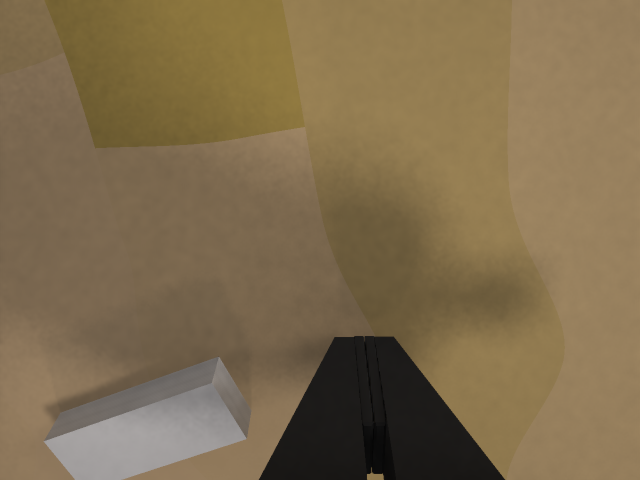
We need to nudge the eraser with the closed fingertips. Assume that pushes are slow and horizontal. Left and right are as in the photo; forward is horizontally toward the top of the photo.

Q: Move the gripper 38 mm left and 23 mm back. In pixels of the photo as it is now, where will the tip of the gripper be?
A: (218, 427)

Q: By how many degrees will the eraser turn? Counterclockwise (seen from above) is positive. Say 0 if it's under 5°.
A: -17
